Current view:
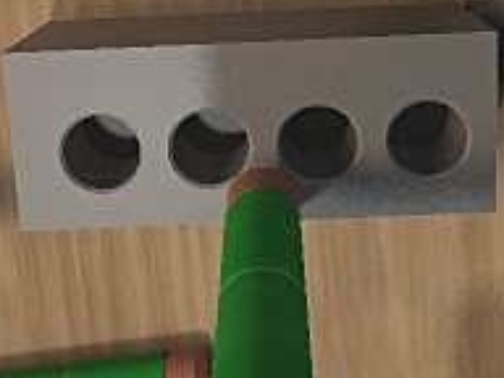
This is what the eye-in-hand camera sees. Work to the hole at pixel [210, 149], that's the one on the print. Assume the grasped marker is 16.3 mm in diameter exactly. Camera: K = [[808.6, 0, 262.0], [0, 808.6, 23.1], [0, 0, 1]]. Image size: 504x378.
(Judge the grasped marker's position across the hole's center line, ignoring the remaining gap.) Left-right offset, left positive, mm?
-13.0 mm

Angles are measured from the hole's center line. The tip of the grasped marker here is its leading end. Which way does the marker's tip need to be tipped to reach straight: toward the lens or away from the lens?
Away from the lens, by 8°.

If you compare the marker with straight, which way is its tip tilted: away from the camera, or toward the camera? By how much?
Toward the camera, 8 degrees

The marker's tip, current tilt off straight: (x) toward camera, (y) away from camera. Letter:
x

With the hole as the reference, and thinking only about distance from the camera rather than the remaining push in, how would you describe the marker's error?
Further from the camera than the target

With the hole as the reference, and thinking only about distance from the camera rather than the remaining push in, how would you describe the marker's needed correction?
Closer to the camera
